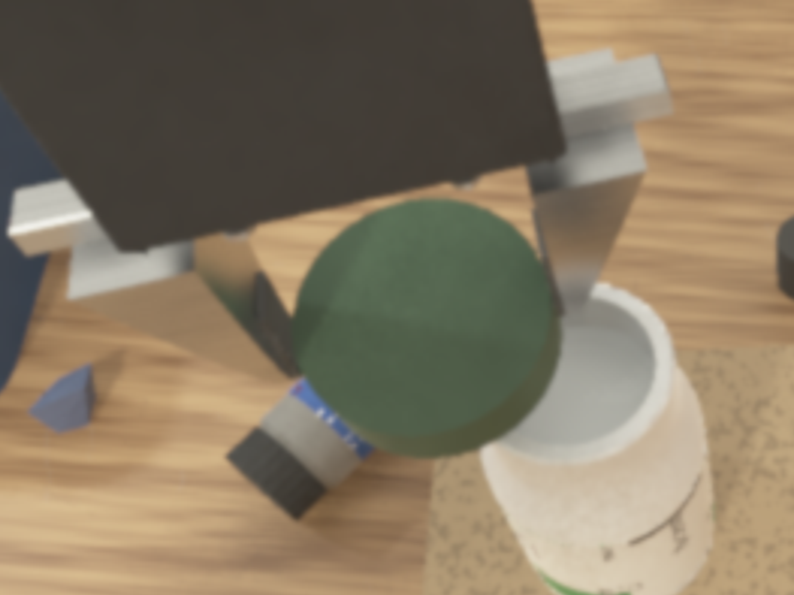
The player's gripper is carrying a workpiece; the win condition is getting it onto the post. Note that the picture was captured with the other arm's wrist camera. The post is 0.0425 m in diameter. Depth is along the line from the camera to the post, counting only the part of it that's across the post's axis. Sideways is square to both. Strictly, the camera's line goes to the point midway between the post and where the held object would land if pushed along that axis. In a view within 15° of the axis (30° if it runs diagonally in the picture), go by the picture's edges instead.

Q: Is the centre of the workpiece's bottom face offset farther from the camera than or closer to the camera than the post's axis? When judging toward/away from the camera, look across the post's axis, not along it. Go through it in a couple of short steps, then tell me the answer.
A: Bottom at (441, 342), post at (570, 368)
Gap along the axis ≈ 9.2 mm
Pushed straight on, it lands at (452, 364)
Its miss has a component of 47.6 px farther from the camera
Scale that way ≈ 4.21 px/mm
Offset = 47.6 / 4.21 = 11.3 mm
So: Farther
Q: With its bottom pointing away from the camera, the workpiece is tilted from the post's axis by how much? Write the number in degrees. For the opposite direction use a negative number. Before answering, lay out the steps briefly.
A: If it were straight, the workpiece would be seen about 34° from end-on
It's seen about 26° from end-on
Its upper end leans 34 - 26 = 8° closer to the camera, so its bottom points farther from the camera
So: 8
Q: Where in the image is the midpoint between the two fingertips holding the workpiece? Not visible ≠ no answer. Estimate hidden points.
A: (428, 323)
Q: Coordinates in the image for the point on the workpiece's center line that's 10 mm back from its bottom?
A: (428, 322)
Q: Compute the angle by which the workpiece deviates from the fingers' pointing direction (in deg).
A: 15°
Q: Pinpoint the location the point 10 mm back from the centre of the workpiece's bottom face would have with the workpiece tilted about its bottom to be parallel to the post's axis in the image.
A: (427, 315)
